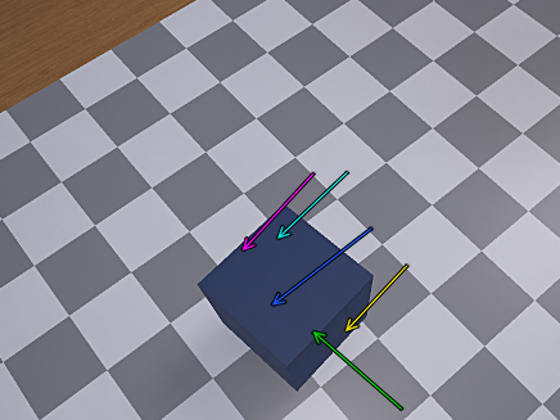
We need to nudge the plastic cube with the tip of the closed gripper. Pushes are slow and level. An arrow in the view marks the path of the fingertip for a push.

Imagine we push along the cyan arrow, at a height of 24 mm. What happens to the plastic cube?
It slides, and turns counterclockwise by about 15° (seen from above).
